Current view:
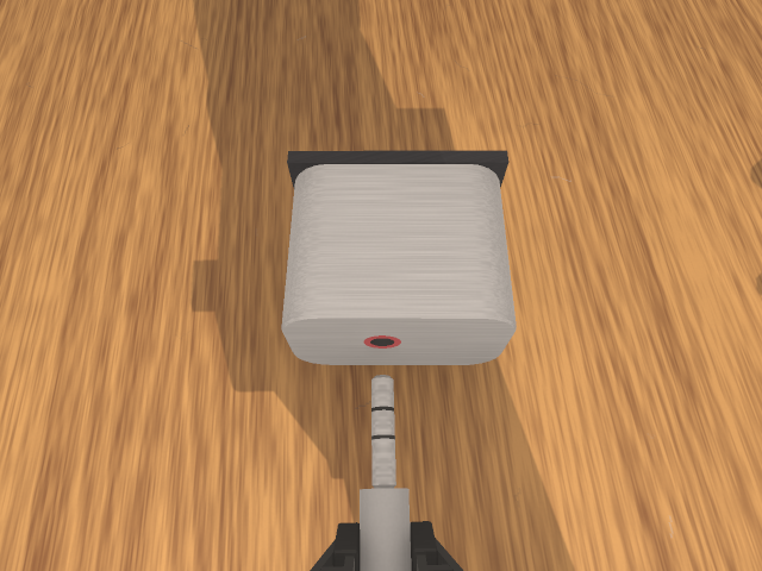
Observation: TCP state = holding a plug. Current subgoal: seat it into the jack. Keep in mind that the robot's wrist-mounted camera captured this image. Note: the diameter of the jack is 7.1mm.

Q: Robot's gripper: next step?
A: It's lined up and straight, so guide it straight in.
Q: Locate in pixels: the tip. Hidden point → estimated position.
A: [382, 376]
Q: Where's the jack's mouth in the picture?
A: [382, 342]
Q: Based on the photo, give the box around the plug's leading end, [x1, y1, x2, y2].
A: [374, 374, 389, 378]
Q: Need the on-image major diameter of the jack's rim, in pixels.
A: 24 px
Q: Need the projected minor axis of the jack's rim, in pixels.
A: 8 px
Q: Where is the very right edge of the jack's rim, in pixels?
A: [394, 342]
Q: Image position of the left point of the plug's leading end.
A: [374, 376]
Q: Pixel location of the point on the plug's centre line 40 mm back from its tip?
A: [385, 531]
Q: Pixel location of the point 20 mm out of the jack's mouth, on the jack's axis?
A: [382, 410]
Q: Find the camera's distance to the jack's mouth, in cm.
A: 15.4 cm
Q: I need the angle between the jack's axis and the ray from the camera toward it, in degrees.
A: 70°
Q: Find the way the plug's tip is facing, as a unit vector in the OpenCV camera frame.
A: [-0.02, -0.91, 0.41]
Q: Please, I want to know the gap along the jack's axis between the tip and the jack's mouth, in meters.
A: 0.0104 m
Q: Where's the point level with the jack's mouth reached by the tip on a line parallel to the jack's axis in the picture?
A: [382, 342]
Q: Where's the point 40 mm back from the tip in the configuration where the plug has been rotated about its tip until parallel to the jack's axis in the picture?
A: [381, 531]
